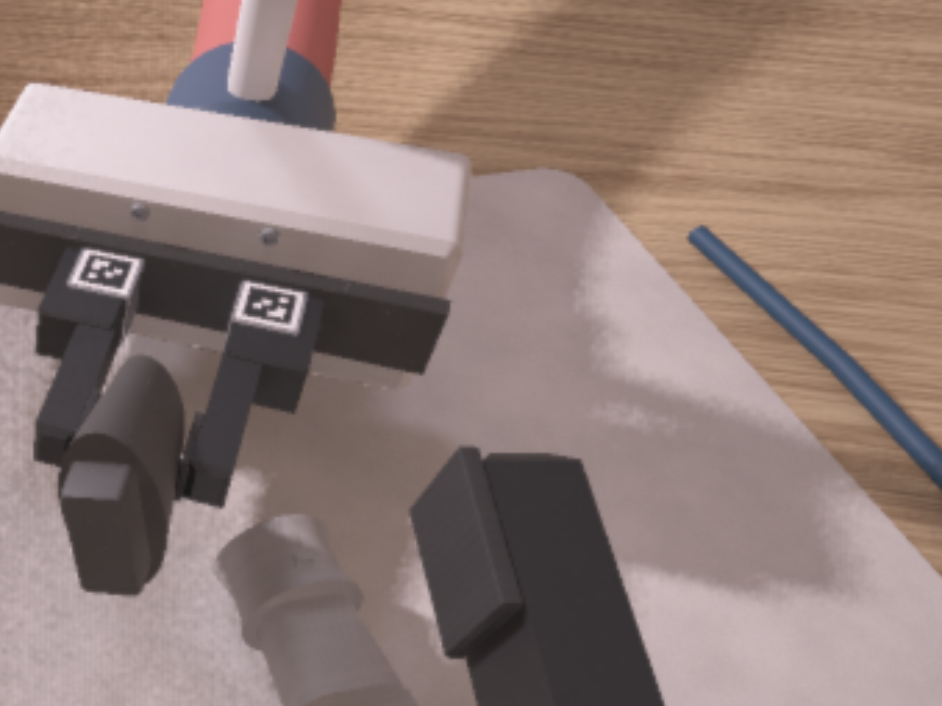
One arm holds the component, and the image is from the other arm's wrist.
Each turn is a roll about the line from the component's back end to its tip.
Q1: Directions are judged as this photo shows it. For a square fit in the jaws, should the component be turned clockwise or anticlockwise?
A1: Clockwise
